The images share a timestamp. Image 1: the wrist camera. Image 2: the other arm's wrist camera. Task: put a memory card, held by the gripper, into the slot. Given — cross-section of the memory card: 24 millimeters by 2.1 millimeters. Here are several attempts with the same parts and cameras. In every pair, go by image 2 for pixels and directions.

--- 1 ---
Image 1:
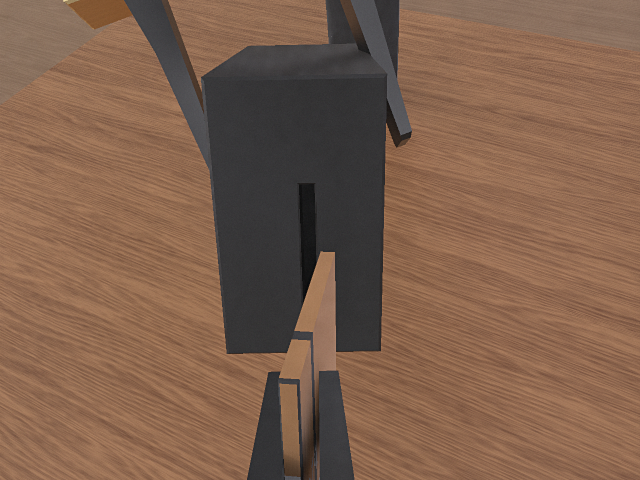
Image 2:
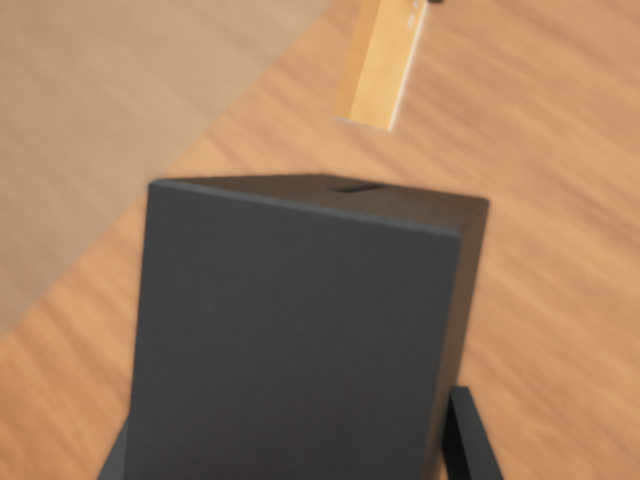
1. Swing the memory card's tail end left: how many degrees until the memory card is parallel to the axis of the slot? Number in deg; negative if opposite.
8
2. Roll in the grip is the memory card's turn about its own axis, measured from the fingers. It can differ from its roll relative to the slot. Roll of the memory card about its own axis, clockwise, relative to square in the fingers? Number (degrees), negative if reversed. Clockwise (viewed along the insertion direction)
0
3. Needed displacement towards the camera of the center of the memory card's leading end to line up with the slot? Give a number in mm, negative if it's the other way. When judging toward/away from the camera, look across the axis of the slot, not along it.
8.2
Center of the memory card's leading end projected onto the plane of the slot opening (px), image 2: [356, 182]
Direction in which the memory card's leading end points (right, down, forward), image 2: [-0.26, 0.94, 0.20]

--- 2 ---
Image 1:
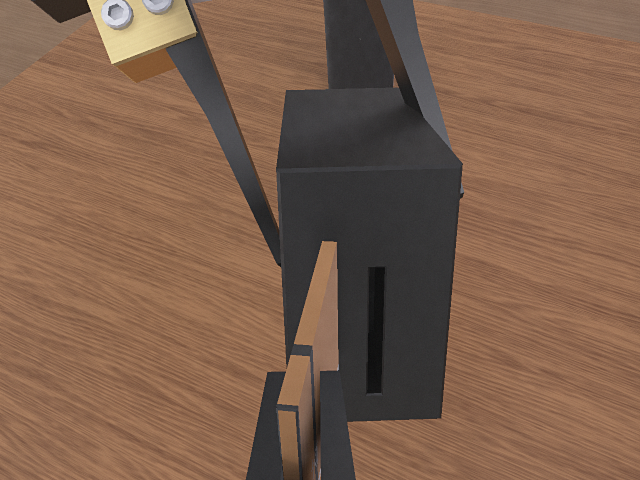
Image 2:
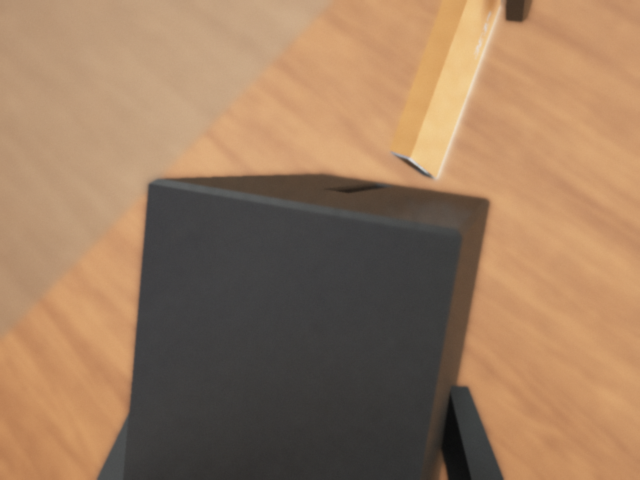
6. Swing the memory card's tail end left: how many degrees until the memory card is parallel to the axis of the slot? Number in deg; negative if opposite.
11
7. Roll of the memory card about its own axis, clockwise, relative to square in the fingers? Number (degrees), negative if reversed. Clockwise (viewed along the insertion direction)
0
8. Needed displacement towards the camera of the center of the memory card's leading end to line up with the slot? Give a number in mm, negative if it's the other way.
-8.6
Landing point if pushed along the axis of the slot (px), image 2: [412, 199]
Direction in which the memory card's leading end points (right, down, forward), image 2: [-0.33, 0.94, 0.12]

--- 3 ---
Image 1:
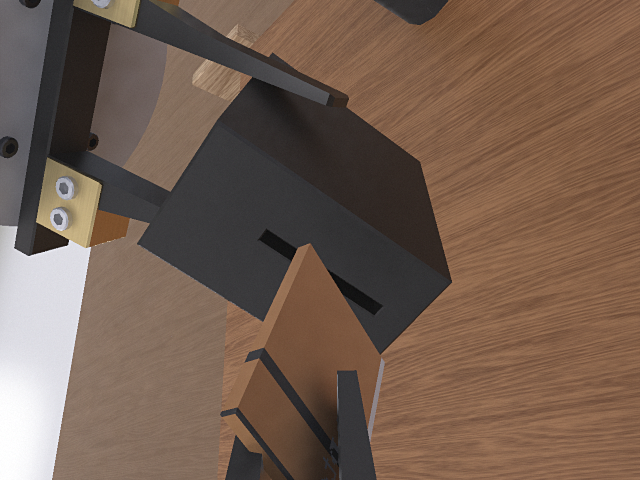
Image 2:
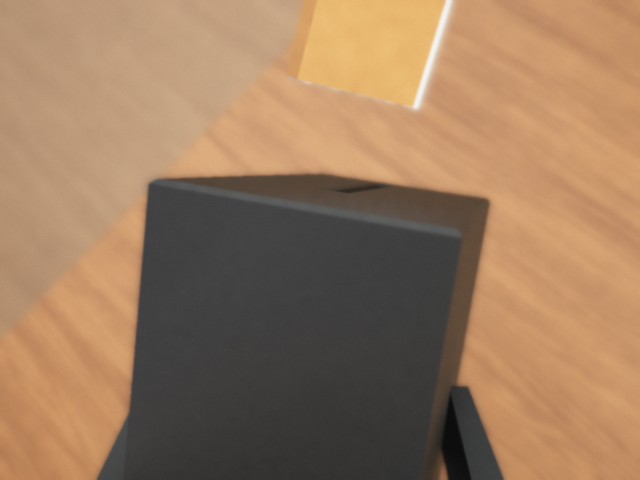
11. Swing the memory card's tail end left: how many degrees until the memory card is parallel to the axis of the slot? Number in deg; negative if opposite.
8
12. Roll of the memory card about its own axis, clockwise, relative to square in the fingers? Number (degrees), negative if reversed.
-29
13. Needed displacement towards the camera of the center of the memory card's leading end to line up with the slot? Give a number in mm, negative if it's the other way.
3.3
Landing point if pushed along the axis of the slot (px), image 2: [346, 182]
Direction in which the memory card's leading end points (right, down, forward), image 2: [-0.26, 0.92, 0.28]

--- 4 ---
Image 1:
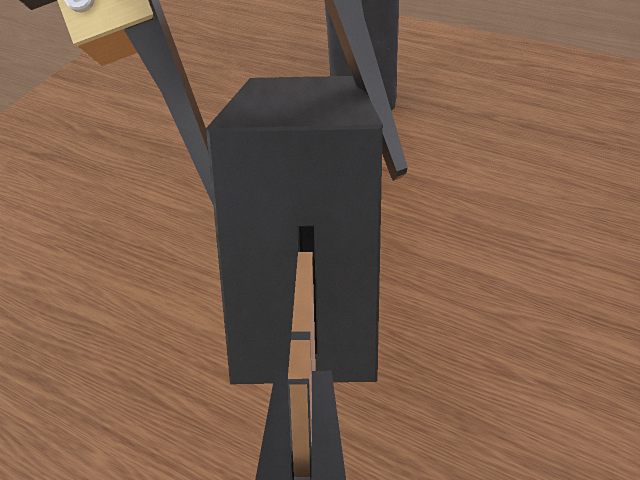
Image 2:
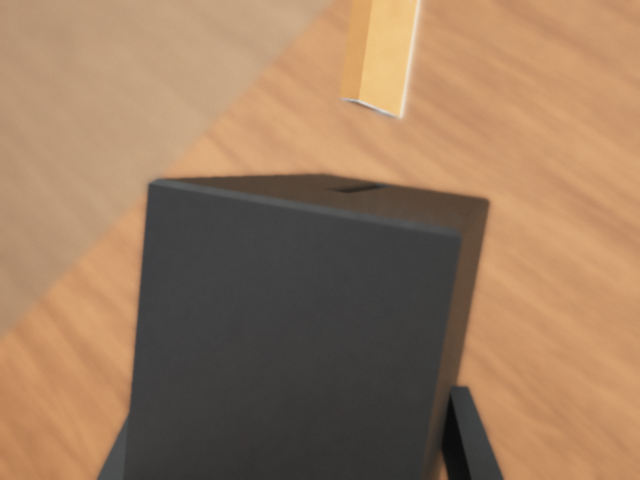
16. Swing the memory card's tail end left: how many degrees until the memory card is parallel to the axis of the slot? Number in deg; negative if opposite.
0
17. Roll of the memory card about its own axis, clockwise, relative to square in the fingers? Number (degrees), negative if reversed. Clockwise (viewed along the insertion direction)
0
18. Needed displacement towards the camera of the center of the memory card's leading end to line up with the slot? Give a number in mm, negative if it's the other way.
0.0
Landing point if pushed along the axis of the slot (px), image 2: [364, 187]
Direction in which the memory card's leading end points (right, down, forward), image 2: [-0.13, 0.98, 0.17]

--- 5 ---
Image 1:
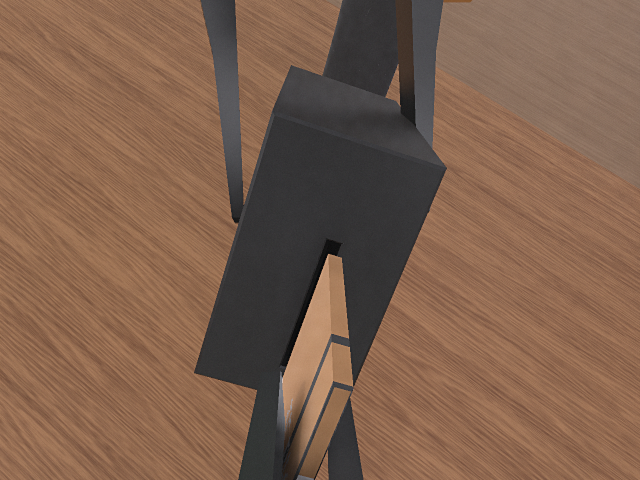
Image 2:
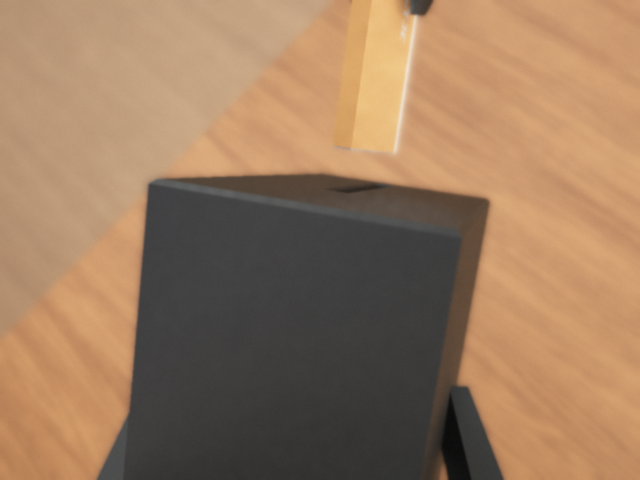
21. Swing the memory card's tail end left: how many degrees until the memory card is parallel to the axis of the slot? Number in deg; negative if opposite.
0
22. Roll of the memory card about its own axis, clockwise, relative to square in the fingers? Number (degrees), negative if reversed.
20
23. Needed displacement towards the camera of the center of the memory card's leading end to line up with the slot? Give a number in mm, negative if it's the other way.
0.0
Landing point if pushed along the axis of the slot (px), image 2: [363, 187]
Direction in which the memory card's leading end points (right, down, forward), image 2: [-0.13, 0.98, 0.17]

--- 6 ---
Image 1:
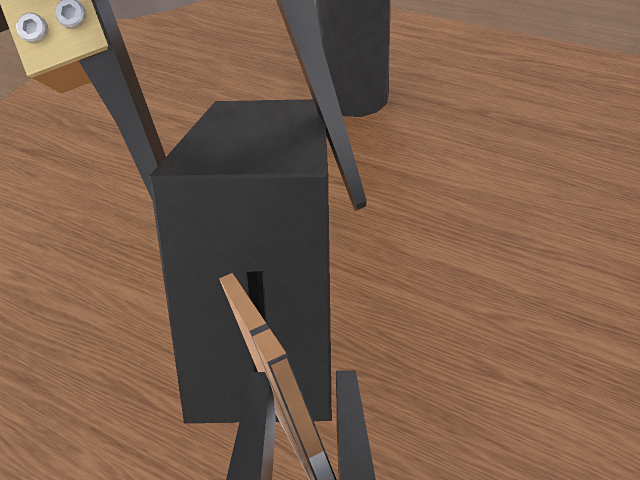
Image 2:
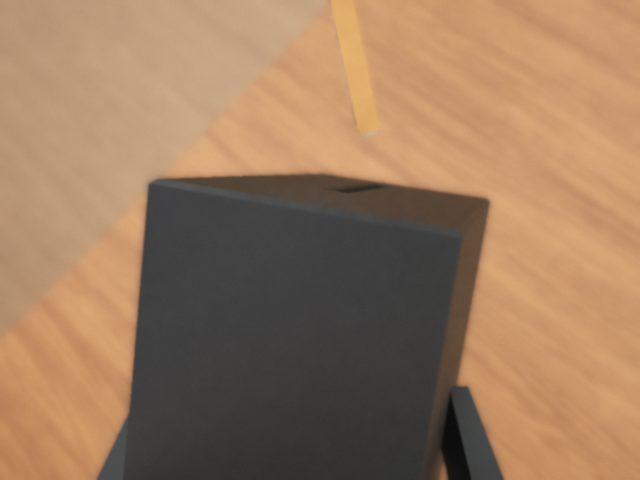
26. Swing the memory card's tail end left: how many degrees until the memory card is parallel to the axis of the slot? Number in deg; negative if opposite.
-20
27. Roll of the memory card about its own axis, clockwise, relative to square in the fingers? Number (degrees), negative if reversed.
-18
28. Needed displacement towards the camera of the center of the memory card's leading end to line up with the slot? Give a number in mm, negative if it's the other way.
-3.4
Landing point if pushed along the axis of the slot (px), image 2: [356, 188]
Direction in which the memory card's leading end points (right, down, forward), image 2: [0.23, 0.95, 0.23]
